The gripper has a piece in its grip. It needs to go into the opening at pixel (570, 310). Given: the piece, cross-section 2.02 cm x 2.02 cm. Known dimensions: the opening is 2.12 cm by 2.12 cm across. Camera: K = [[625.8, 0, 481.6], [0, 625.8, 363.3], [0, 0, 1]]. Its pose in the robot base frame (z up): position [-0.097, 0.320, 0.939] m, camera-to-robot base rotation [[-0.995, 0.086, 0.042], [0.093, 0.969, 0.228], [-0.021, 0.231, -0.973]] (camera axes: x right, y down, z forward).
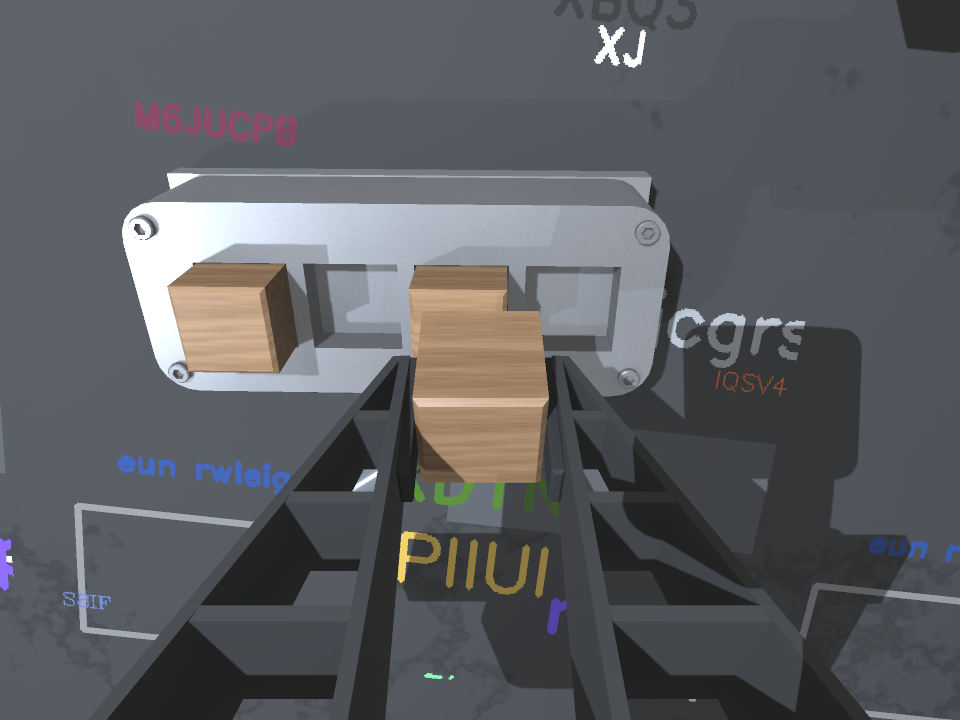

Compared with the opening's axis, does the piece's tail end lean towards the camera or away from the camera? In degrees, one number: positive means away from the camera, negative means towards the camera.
14
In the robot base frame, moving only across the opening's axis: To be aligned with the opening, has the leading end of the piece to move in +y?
Yes
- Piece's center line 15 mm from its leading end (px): [480, 411]
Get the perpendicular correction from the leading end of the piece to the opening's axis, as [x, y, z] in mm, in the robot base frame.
[-19.3, 6.5, -1.2]
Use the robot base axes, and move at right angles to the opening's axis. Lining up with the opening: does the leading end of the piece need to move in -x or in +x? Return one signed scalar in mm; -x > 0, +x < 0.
19
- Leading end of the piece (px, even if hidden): [481, 351]
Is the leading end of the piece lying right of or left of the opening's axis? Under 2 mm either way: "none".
Left
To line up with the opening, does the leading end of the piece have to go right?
Yes
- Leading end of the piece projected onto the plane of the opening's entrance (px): [484, 290]
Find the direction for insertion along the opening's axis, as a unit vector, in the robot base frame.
[-0.03, -0.26, -0.97]
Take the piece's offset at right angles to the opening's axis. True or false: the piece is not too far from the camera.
True
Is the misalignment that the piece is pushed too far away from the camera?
No
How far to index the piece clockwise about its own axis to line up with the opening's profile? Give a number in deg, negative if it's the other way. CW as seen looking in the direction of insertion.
0
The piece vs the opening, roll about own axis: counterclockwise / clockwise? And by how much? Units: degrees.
0°
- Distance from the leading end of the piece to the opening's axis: 20 mm
